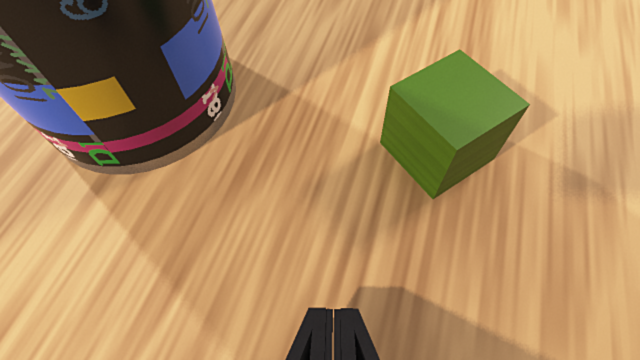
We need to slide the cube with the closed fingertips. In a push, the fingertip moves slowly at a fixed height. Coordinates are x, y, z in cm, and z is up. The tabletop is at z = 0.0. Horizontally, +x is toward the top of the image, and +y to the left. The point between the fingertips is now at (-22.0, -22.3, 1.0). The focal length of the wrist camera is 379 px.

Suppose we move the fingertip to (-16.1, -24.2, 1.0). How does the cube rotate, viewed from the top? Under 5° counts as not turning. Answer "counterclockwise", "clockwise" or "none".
clockwise
